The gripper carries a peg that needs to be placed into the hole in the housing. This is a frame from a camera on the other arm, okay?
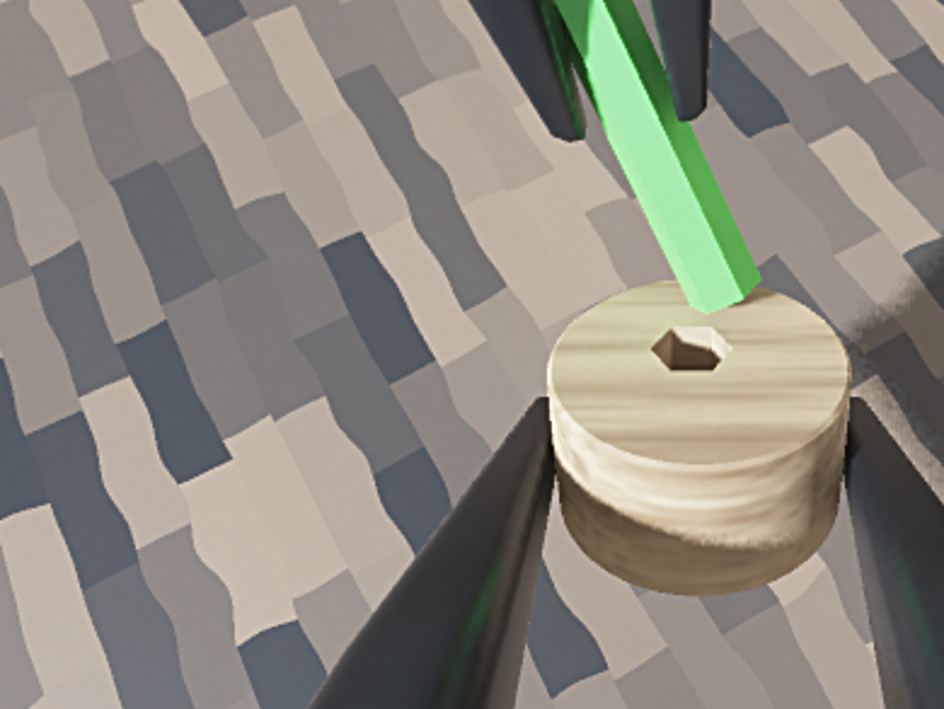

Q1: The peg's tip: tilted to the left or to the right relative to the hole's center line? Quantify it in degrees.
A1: right, 24.5°
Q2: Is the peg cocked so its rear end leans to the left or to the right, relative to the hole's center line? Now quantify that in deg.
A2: left, 24.5°
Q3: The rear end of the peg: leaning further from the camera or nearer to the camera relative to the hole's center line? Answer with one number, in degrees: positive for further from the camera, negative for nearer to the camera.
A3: 13.0
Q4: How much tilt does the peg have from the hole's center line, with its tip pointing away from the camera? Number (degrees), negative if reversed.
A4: -13.0
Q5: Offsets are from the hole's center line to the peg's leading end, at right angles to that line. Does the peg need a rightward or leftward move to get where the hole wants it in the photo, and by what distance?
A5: Leftward, 4 mm
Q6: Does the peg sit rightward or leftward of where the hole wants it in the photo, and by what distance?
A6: Rightward, 4 mm
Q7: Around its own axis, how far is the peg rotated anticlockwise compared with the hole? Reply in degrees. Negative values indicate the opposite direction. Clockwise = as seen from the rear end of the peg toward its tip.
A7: -0.4
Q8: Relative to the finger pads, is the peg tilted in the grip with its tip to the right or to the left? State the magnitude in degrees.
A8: right, 13.8°
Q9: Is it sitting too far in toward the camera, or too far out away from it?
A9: Too far out away from it
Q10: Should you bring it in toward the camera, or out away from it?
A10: In toward the camera
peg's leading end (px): [726, 293]
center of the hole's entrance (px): [691, 348]
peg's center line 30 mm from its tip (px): [623, 77]
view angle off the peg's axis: 69.8°
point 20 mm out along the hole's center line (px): [690, 206]
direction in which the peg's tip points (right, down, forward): [0.41, 0.85, 0.33]
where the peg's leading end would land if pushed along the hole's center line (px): [726, 308]
